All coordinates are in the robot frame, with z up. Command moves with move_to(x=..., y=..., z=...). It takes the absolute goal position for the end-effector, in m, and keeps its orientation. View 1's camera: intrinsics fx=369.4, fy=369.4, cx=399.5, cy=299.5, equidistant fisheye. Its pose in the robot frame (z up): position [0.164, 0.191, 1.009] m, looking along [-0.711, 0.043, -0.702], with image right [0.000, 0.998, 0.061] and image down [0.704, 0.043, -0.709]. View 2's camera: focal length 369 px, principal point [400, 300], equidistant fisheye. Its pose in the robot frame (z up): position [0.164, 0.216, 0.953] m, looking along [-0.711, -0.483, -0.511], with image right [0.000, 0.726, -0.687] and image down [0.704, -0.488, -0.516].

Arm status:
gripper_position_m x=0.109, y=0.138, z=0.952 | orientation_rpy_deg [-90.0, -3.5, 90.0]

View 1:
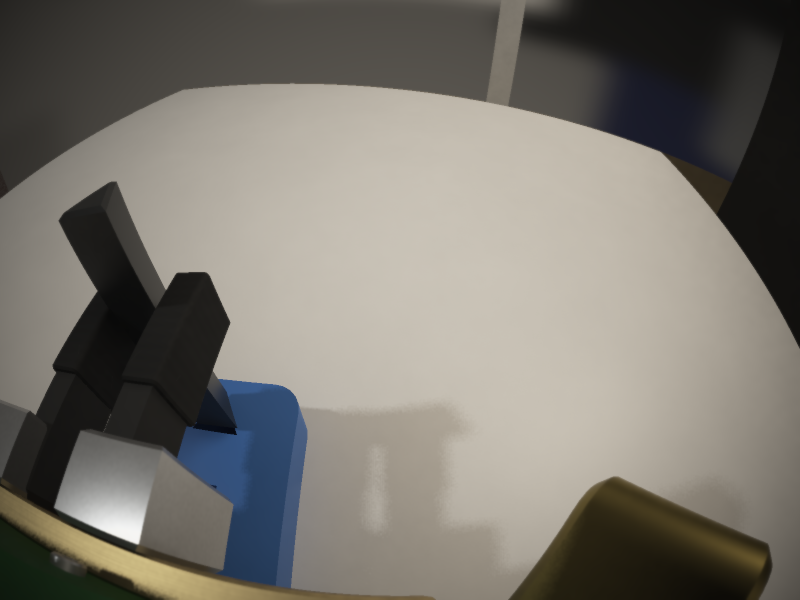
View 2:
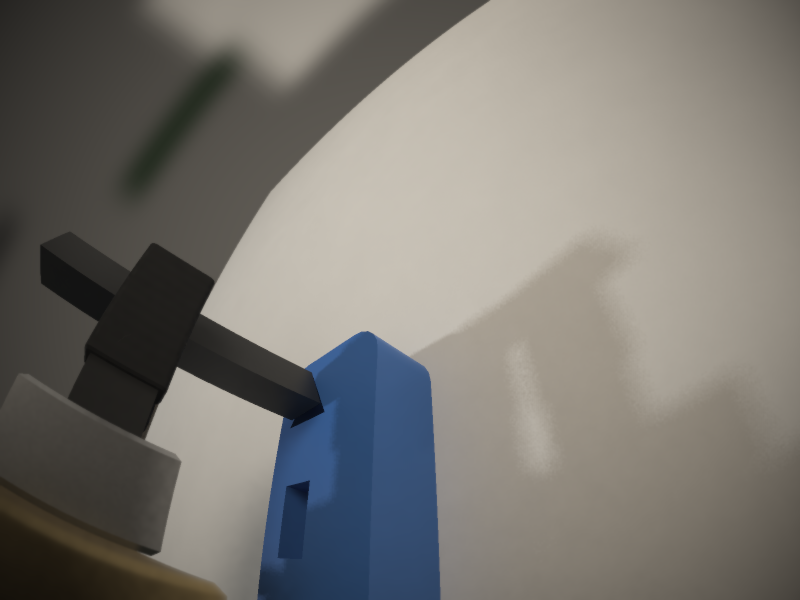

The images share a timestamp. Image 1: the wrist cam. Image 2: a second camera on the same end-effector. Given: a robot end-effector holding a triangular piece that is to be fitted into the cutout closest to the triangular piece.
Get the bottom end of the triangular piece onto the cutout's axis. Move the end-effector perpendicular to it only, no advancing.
move_to(x=0.110, y=0.137, z=0.952)
